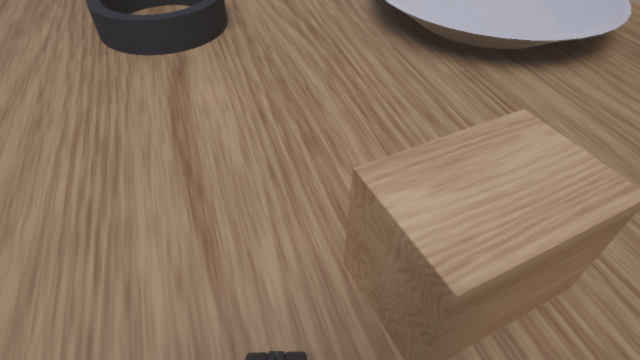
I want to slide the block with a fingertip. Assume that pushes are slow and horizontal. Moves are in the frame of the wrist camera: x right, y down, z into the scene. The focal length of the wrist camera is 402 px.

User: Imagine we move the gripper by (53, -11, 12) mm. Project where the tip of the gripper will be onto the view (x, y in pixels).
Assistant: (433, 310)

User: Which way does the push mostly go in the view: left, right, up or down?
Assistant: right

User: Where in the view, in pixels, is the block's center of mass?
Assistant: (473, 235)

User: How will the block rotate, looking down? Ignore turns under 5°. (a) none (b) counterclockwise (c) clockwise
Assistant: b

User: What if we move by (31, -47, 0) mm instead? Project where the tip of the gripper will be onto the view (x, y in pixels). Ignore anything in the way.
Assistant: (375, 208)
